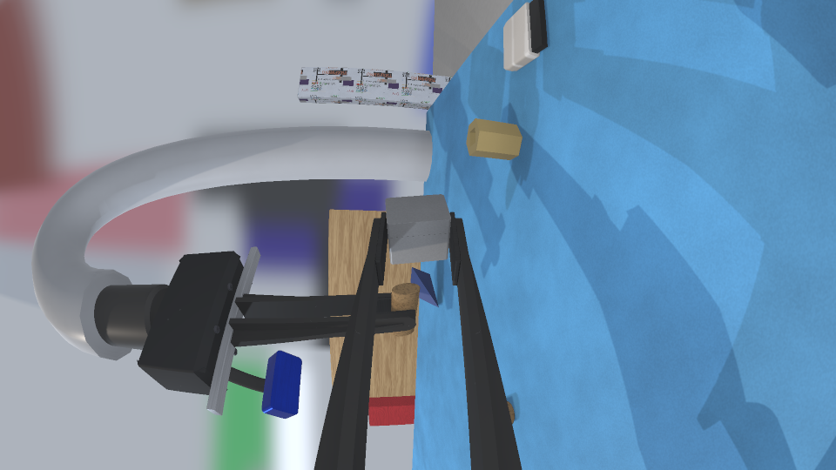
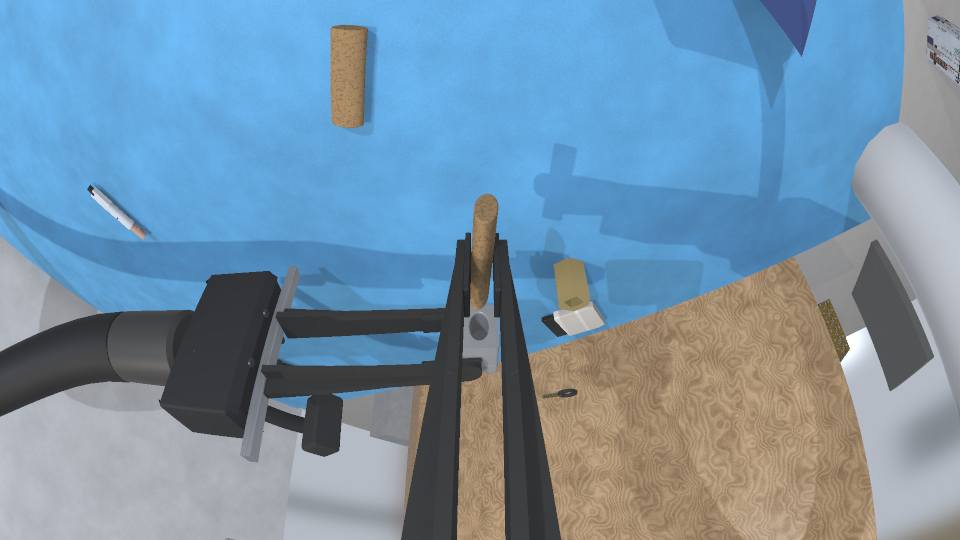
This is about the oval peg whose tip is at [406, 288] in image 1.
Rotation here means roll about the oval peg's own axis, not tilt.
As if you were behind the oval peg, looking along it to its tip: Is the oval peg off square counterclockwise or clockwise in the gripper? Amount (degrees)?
6.5 degrees clockwise

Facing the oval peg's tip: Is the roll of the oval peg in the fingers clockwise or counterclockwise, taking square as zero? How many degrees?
6.5 degrees counterclockwise
